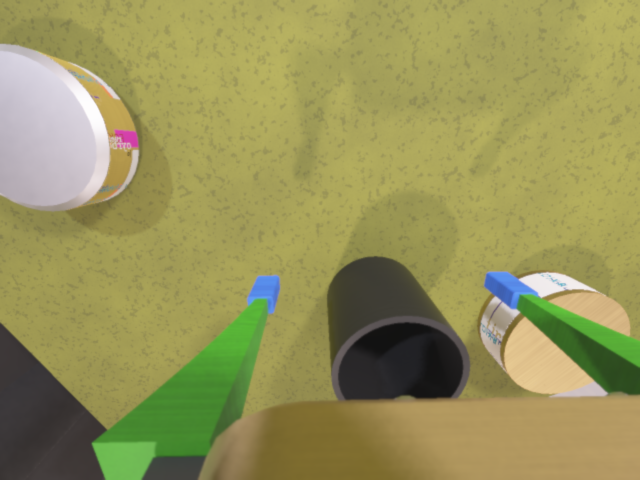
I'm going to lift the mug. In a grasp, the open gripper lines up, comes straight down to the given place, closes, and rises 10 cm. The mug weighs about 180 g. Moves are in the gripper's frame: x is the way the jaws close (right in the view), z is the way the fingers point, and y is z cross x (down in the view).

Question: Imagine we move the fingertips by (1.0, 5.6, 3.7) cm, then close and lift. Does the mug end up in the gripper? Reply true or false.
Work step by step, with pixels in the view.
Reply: Open fingertips: (306, 332) and (453, 329)
Their height above the table: 3.5 cm
Way in: clear.
The fingers overlap it by 4.3 cm from their tips.
Width at the pads: 7.1 cm
Once gripped, the pads press on it head-on.
Weight: about 180 g
Center of mass: (384, 331), 0.3 cm horizontally from the middle of where it's gripped
The pads can hold that.
Answer: true

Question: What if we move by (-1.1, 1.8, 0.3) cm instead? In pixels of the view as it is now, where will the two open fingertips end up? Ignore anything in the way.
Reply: (261, 311) and (453, 307)

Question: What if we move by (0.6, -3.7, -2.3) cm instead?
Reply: (280, 222) and (553, 217)

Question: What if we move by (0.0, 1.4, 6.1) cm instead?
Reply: (292, 261) and (432, 259)

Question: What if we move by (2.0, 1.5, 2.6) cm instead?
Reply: (321, 285) and (489, 282)
